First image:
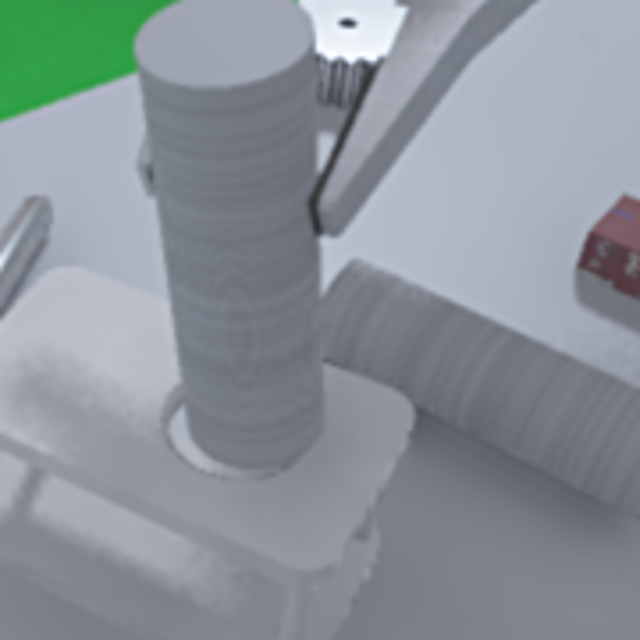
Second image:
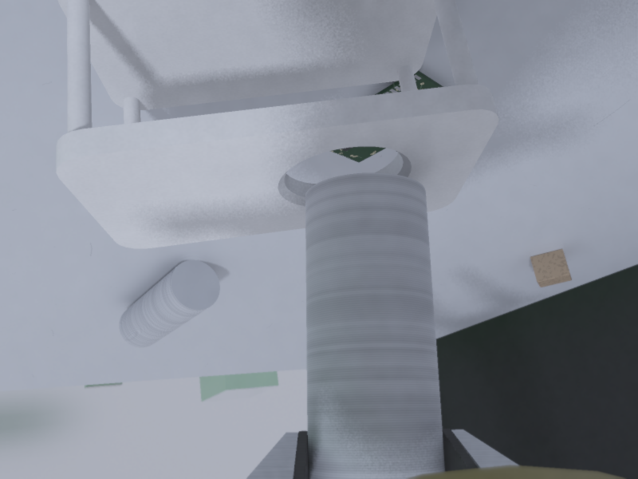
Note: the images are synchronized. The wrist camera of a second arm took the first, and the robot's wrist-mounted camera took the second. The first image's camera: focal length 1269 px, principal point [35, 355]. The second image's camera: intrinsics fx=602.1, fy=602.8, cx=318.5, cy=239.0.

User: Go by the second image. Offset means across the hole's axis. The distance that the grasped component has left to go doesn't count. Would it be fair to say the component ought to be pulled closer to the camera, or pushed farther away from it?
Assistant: pulled

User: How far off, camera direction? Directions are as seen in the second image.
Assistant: 1.4 mm too far from the camera.

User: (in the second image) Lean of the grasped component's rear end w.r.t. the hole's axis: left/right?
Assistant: Left

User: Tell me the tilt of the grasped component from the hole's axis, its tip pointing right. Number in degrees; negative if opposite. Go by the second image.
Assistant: 8
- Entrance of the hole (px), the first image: [236, 421]
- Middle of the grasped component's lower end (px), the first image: [255, 416]
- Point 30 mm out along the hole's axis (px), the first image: [248, 325]
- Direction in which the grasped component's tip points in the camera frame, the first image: [0.17, 0.70, 0.69]
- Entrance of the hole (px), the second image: [344, 180]
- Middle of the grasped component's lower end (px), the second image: [365, 195]
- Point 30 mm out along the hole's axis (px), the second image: [364, 293]
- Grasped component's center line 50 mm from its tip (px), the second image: [373, 400]
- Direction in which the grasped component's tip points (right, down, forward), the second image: [-0.01, -0.96, 0.28]
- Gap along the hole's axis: 4.7 mm
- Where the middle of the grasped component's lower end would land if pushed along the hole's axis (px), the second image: [361, 179]
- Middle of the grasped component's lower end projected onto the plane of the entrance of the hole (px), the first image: [253, 430]

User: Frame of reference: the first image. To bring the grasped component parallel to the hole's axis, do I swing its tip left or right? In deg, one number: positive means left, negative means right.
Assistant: 8

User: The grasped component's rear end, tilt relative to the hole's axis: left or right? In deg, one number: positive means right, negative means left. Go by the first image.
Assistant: -8
